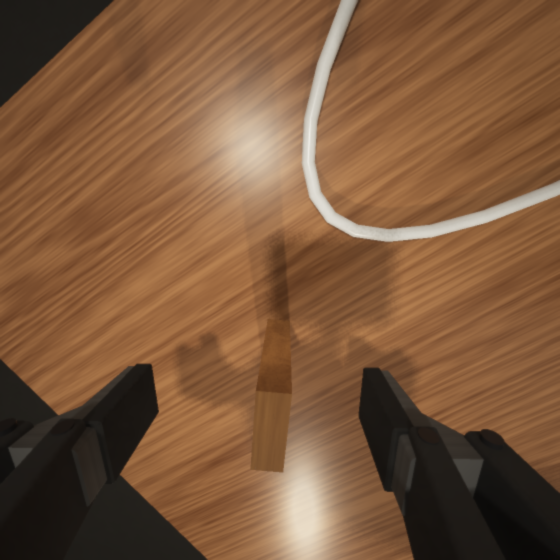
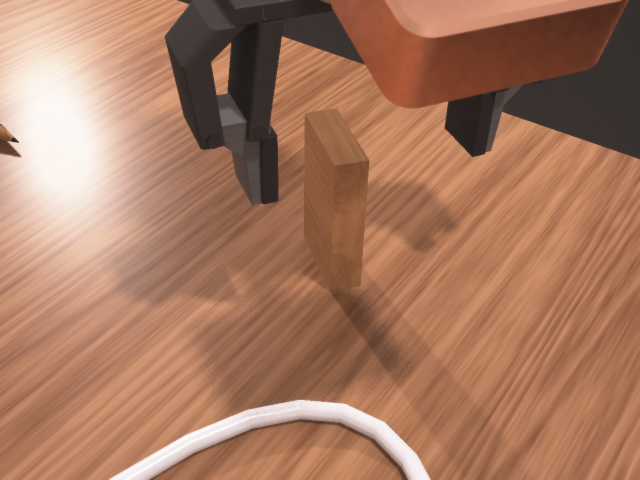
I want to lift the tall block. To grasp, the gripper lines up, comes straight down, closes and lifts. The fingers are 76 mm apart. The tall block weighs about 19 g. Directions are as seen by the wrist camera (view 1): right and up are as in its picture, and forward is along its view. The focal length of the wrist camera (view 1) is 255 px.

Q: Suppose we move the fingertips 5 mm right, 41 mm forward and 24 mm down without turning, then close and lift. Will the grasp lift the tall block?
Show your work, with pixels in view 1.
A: Open fingertips: [203, 400] and [346, 403]
Their height above the table: 28 mm
Way in: clear.
The fingers overlap it by 35 mm from their tips.
Width at the pads: 13 mm
Once gripped, the pads press on it head-on.
Weight: about 19 g
Center of mass: [273, 380], 15 mm horizontally from the middle of where it's gripped
The pads can hold that.
Answer: Yes.

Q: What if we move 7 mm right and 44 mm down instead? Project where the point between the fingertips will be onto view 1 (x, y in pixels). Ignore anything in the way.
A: [275, 509]

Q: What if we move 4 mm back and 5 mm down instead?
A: [255, 408]

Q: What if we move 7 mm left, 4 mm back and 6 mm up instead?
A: [236, 379]

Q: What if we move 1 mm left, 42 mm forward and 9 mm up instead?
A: [261, 339]

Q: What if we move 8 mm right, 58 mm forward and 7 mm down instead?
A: [279, 359]

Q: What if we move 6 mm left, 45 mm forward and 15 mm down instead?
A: [254, 382]

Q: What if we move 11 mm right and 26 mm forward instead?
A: [285, 366]

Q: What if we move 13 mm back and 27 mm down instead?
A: [253, 493]
